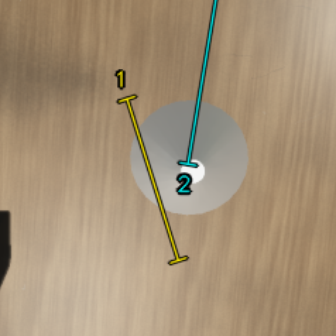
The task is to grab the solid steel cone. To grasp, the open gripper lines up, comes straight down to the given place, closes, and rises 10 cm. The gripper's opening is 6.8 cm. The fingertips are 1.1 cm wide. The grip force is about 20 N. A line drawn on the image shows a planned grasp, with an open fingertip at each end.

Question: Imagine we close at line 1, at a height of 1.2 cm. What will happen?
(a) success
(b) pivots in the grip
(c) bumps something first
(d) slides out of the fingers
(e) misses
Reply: e
